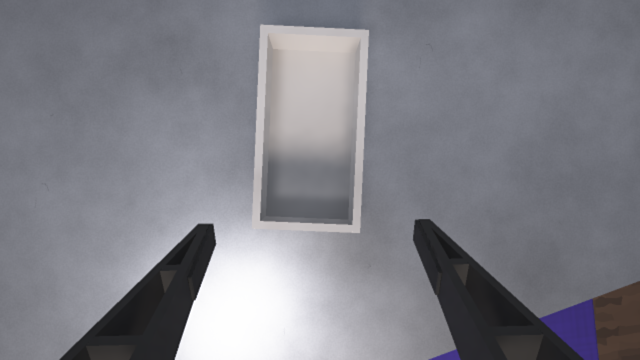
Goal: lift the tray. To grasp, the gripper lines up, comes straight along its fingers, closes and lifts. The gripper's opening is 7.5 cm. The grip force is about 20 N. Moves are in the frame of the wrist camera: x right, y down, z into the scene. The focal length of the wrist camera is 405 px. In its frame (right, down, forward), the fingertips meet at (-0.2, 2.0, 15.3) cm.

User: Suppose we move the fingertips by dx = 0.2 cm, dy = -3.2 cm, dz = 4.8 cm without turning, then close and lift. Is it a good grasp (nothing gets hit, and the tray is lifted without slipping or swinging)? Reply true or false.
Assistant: false

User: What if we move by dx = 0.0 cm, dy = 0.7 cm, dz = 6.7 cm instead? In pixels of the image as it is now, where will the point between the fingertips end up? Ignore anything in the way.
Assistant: (316, 228)

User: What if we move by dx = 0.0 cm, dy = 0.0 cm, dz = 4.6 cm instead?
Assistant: (315, 219)

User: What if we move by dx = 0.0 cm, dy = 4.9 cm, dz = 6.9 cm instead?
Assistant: (316, 304)
